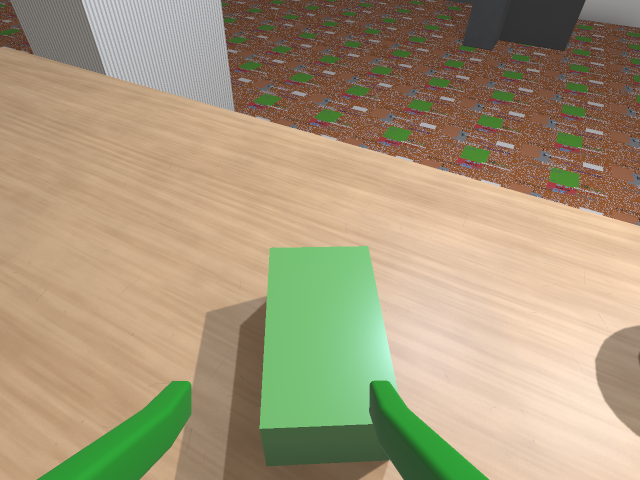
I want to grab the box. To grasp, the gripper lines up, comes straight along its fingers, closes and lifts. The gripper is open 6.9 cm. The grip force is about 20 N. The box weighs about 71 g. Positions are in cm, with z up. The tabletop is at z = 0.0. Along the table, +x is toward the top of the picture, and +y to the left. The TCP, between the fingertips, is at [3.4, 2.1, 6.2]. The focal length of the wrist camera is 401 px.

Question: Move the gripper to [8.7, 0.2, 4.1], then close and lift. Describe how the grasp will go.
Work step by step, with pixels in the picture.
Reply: Open fingertips: [259, 319] and [392, 320]
Their height above the table: 4.1 cm
Way in: clear.
The fingers overlap it by 1.3 cm from their tips.
Width at the pads: 6.0 cm
Once gripped, the pads press on it head-on.
Weight: about 71 g
Center of mass: [323, 343]
The pads can hold that.
Answer: It's held firmly, and lifts cleanly.
